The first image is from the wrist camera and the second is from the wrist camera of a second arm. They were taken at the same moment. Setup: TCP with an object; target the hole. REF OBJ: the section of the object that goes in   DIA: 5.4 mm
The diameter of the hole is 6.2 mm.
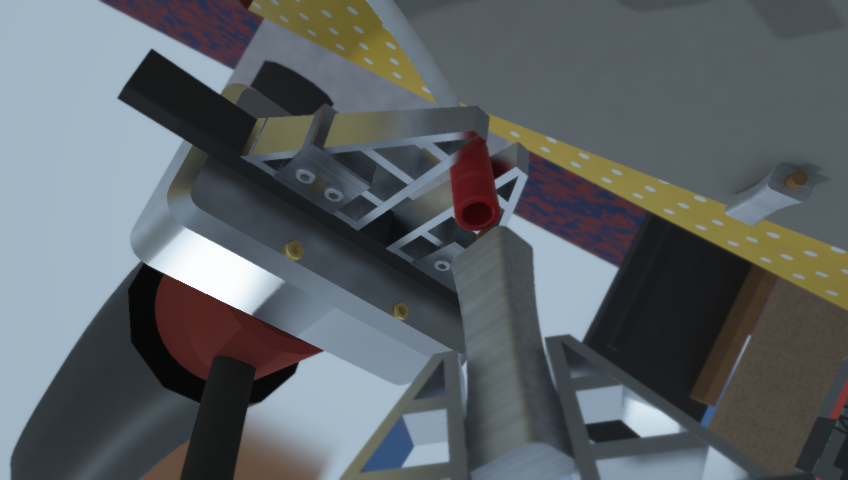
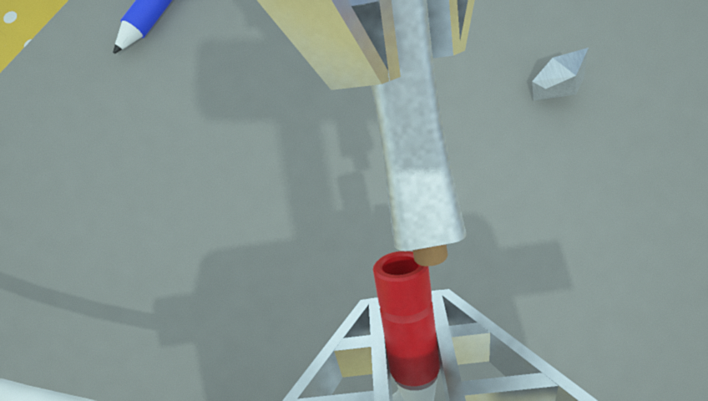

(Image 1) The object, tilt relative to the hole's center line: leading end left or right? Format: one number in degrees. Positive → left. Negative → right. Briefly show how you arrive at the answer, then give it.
Leading end at [488, 237]
50 mm back along its center line: [520, 469]
If it were straight, that would be at [529, 475]
The difference has a component of 7.9 px left
At about 7.19 px/mm, that's 7.9 / 7.19 = 1.1 mm
Its tail end leans asin(1.1 / 50) = 1° that way, so its leading end points right
Final answer: -1
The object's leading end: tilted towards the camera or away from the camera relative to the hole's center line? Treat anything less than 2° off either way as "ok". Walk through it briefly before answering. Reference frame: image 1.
Leading end at [488, 237]
50 mm back along its center line: [520, 469]
If it were straight, that would be at [529, 475]
The difference has a component of 7.2 px towards the camera
At about 3.22 px/mm, that's 7.2 / 3.22 = 2.2 mm
Its tail end leans asin(2.2 / 50) = 3° that way, so its leading end points away from the camera
Final answer: away
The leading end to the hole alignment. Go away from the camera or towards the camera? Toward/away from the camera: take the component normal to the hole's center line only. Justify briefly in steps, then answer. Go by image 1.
Image 1: leading end at [488, 237], hole at [477, 215]
Image 2: leading end at [431, 257], hole at [400, 263]
Let g be the gap along the axis, d the offset away from image 1's camera, and s the offset to the right in image 1
s ≈ 1.5 mm
In image 1 it looks 4.9 mm out along the axis: 0.65 g + 0.76 d - 0.01 s = 4.9
In image 2 it looks 0.4 mm out along the axis: 0.85 g - 0.31 d + 0.42 s = 0.4
Solving: g = 1.6 mm, d = 5.1 mm
Final answer: towards
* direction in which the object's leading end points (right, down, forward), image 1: [0.00, -0.65, 0.76]
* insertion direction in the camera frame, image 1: [-0.03, -0.68, 0.74]
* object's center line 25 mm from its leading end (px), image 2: [405, 106]
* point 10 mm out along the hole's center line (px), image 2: [392, 210]
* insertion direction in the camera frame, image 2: [0.16, 0.91, 0.39]
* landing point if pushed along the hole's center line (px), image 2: [432, 265]
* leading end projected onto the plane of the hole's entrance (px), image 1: [488, 232]
